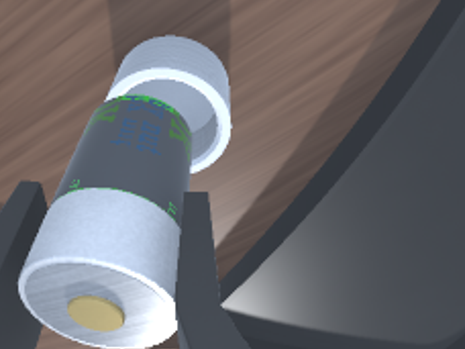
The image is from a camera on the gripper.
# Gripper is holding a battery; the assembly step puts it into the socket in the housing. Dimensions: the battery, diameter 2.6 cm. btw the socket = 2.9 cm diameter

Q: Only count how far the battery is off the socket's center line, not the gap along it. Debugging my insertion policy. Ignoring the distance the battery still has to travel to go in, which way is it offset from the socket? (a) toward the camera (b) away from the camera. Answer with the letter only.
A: a
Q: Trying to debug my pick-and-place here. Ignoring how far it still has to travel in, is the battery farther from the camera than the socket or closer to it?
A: Closer
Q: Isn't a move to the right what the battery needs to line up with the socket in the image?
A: Yes
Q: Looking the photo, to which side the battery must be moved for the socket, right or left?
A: Right
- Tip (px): [139, 140]
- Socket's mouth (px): [165, 126]
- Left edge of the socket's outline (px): [114, 114]
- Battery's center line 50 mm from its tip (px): [96, 310]
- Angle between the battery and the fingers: 2°
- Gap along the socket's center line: 15.8 mm
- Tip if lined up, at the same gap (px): [159, 161]
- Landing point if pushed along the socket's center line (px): [147, 107]
